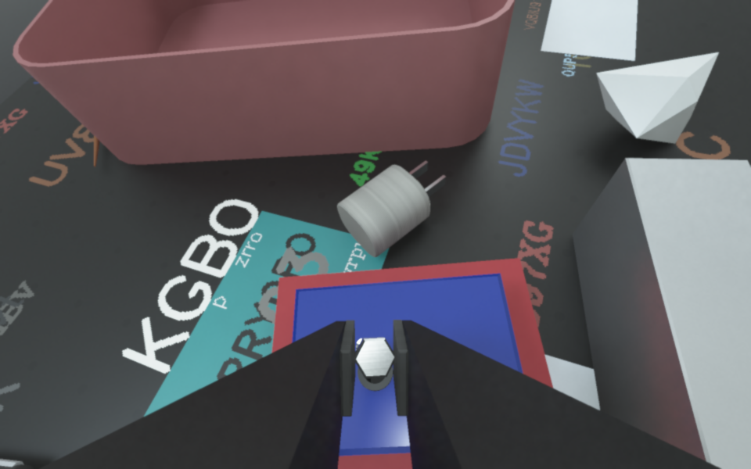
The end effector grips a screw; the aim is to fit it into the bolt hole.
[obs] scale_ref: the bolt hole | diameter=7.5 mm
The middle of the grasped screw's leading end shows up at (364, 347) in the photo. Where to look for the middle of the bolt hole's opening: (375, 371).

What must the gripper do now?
Tilt the screw's rear end 12° left and 18° up in the image, pivoting on its tip. Move the screw 3 mm right and 7 mm down in the image. Then slide it straight in.
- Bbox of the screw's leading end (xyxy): [355, 338, 373, 356]
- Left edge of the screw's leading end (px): (355, 347)
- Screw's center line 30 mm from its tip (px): (374, 357)
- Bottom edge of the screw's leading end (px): (364, 356)
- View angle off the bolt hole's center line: 12°
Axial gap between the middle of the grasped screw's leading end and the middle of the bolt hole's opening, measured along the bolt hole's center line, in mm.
Hard to tell from nearly end-on: probably 0 to 7 mm. A look from the side would settle it.
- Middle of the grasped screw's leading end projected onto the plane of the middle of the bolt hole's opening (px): (365, 348)
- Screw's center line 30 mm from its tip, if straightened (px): (349, 320)
